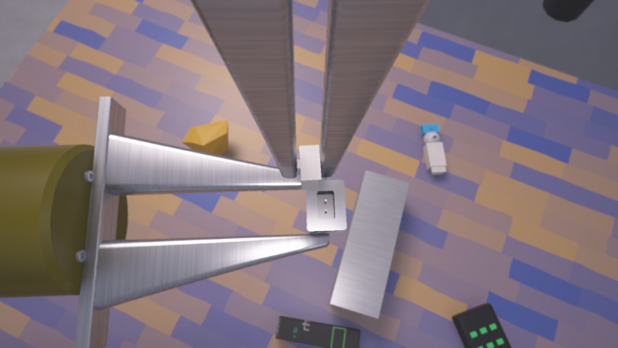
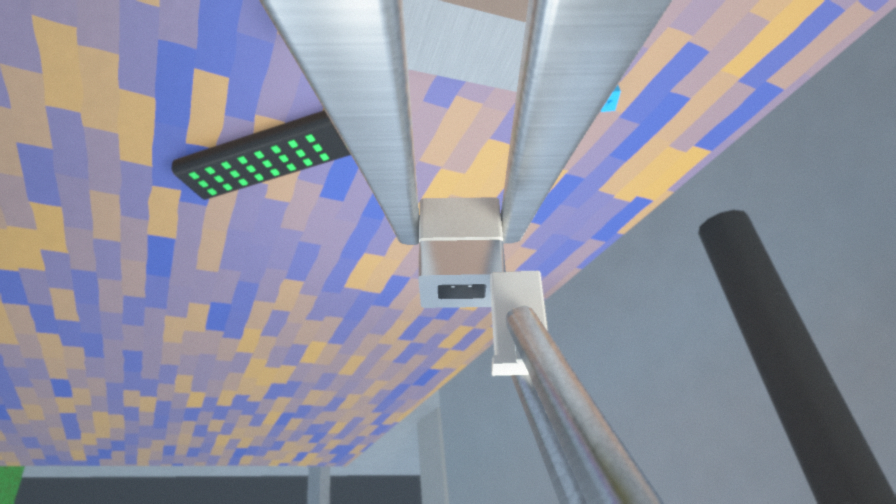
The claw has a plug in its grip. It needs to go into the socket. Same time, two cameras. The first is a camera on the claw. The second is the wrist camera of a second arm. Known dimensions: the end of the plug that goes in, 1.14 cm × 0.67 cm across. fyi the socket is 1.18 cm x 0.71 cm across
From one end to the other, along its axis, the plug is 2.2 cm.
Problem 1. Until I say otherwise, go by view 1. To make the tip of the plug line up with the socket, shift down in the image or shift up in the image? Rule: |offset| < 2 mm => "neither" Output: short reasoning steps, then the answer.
Leading end at (308, 176), socket at (325, 204)
Gap along the axis ≈ 0.3 mm
Pushed straight in, it lands at (308, 176)
Its miss has a component of 28.5 px up in the image
Scale that way ≈ 2.38 px/mm
Offset = 28.5 / 2.38 = 12.0 mm
So: down
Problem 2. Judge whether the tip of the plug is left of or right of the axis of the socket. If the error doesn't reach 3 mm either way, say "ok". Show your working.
Leading end at (308, 176), socket at (325, 204)
Gap along the axis ≈ 0.3 mm
Pushed straight in, it lands at (308, 176)
Its miss has a component of 17.2 px left
Scale that way ≈ 2.41 px/mm
Offset = 17.2 / 2.41 = 7.1 mm
So: left
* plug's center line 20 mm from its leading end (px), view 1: (310, 164)
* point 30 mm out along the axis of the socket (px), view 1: (328, 191)
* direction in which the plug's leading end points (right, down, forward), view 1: [-0.03, 0.23, 0.97]
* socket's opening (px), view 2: (461, 291)
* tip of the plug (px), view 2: (514, 277)
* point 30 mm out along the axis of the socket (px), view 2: (466, 413)
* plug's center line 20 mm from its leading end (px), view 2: (522, 359)
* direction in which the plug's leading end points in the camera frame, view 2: [-0.02, -0.85, 0.52]
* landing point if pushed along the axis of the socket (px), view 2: (514, 276)
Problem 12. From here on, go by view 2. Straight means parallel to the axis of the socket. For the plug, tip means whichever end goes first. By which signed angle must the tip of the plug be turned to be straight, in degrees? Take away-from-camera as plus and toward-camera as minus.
+3°
